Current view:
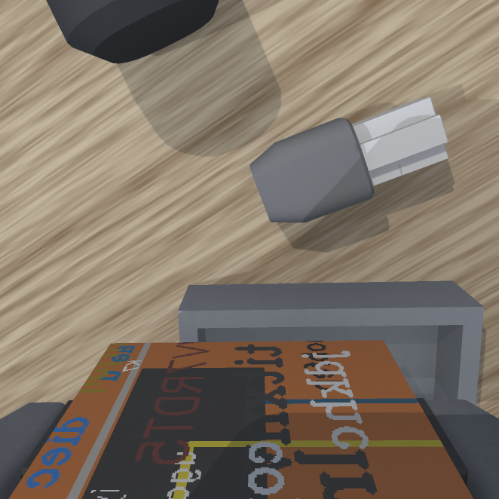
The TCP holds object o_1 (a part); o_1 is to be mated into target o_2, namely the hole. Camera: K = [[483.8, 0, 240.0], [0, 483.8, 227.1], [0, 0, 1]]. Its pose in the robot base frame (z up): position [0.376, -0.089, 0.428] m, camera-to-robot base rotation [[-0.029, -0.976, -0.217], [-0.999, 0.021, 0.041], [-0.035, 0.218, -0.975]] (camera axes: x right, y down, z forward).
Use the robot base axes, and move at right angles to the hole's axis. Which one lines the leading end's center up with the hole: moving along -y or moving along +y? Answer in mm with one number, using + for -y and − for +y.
16

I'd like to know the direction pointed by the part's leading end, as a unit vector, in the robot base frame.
[0.00, 0.00, -1.00]

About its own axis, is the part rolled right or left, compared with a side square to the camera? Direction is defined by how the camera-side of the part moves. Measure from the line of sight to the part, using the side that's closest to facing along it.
left

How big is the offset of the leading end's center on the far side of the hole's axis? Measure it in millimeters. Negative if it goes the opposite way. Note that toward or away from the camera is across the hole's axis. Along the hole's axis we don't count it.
-3

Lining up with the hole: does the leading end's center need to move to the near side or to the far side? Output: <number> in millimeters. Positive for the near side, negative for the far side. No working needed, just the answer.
-3

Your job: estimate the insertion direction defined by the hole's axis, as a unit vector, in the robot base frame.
[0.00, 0.00, -1.00]
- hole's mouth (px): (328, 381)
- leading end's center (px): (247, 394)
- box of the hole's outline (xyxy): [197, 324, 463, 434]
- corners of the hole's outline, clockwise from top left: (197, 328), (463, 324), (454, 433), (202, 434)
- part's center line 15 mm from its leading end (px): (244, 450)
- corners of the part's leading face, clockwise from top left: (110, 342), (383, 339), (379, 445), (120, 446)
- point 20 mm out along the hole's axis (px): (346, 450)
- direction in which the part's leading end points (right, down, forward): [0.04, -0.22, 0.98]
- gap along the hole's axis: 7 mm
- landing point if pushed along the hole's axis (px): (247, 374)
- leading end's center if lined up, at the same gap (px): (333, 402)
